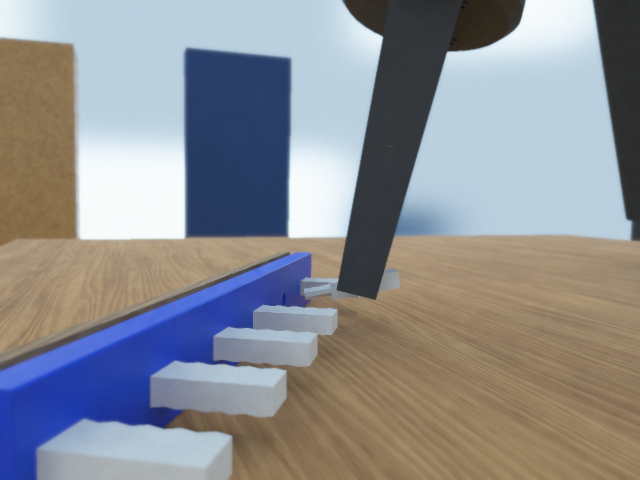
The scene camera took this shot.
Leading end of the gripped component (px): [304, 294]
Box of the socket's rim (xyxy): [282, 293, 285, 305]
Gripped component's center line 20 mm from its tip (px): [353, 285]
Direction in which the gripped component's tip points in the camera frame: [-0.98, 0.18, 0.06]
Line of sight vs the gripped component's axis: 84.2 degrees
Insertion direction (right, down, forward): [-0.98, -0.03, 0.19]
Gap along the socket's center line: 8.6 mm
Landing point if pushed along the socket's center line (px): [284, 293]
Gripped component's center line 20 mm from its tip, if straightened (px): [354, 296]
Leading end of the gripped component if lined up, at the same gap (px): [304, 300]

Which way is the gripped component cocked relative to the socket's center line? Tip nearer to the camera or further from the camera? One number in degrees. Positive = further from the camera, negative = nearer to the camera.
-6.1

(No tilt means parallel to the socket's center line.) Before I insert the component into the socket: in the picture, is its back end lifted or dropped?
Lifted

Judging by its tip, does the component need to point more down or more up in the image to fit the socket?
up

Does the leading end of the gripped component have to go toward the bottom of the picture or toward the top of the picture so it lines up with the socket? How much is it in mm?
2.4 mm down

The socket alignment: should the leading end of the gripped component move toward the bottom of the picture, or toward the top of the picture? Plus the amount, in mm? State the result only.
2.4 mm down
